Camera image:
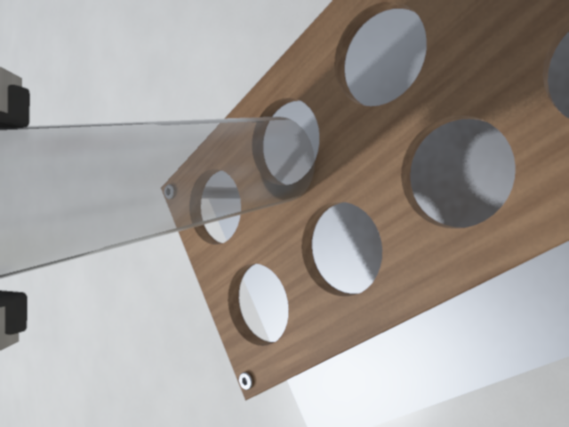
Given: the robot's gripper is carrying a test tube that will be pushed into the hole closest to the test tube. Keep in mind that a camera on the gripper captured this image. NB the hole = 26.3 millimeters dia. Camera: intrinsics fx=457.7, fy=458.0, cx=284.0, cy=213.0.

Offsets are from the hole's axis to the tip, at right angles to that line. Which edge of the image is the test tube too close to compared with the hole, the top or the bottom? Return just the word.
bottom
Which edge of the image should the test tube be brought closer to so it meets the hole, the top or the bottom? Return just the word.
top
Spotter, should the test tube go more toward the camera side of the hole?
No
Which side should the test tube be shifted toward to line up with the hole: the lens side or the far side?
the far side
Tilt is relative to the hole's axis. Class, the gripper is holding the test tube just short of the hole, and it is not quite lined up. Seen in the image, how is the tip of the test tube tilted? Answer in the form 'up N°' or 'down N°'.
up 9°
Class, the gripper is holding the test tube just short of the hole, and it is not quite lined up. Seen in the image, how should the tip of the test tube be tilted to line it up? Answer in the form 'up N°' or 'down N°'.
down 9°
